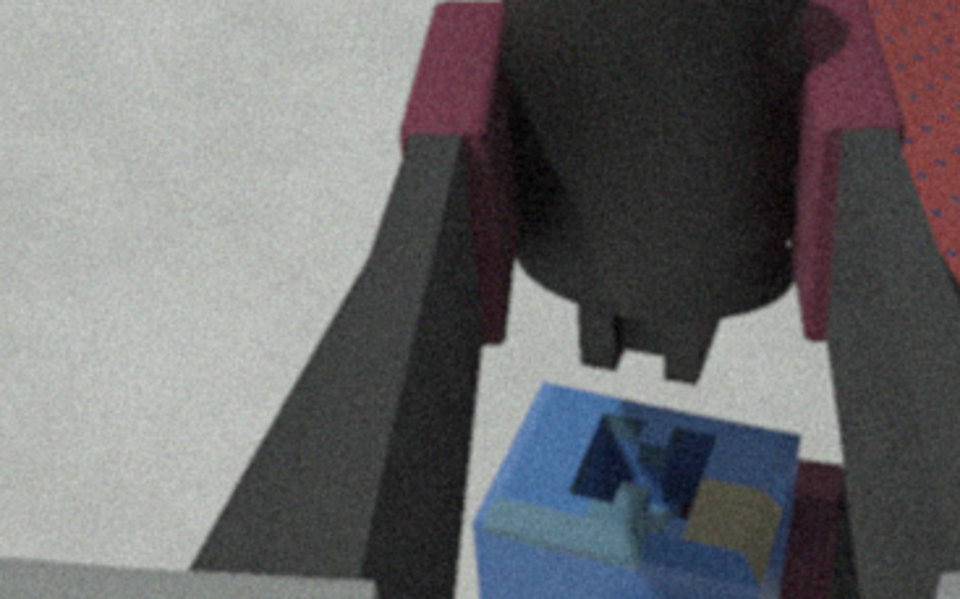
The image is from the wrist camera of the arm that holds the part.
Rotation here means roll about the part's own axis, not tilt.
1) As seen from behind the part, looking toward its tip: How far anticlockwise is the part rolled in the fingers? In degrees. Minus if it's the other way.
-15
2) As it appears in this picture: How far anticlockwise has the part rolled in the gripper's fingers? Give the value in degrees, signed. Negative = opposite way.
-15
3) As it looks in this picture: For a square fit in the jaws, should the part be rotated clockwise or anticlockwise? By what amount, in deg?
anticlockwise, 15 deg
